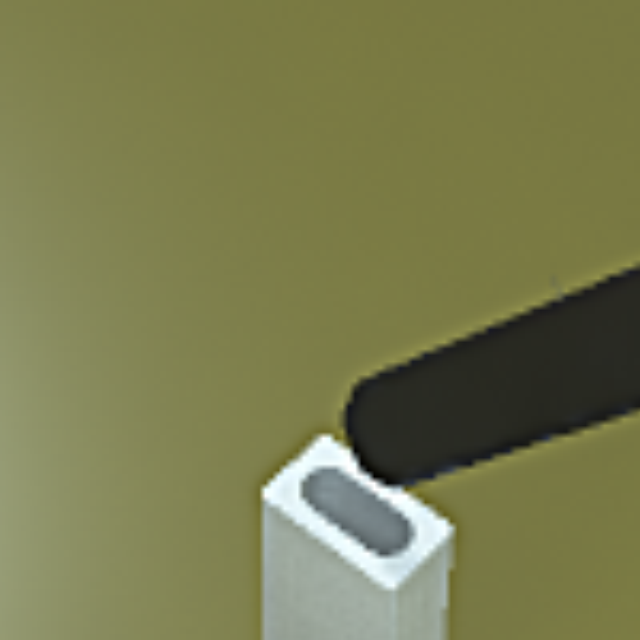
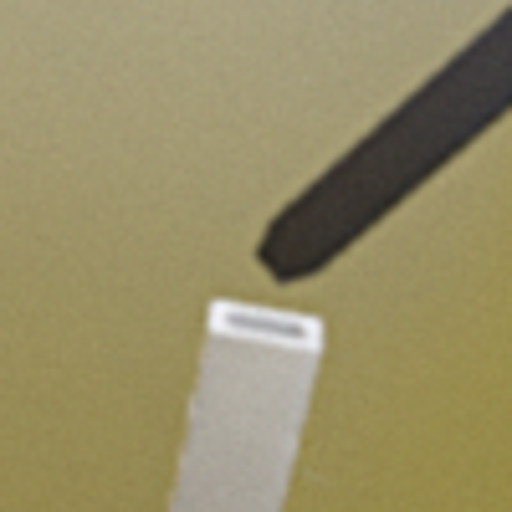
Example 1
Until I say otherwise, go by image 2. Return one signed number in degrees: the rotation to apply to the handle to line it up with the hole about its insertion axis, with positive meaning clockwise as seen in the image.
-23

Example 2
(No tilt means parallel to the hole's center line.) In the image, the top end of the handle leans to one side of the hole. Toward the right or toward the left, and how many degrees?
Toward the right, 33°

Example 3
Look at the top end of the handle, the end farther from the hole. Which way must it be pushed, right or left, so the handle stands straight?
Left

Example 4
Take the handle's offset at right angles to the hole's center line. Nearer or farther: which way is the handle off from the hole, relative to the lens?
Farther

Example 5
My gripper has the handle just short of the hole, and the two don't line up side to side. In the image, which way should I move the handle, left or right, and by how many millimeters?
Right, 1.1 mm

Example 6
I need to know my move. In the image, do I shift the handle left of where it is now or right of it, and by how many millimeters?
Right of it, 1.1 mm

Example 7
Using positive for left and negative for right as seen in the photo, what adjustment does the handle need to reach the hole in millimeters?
-1.1 mm
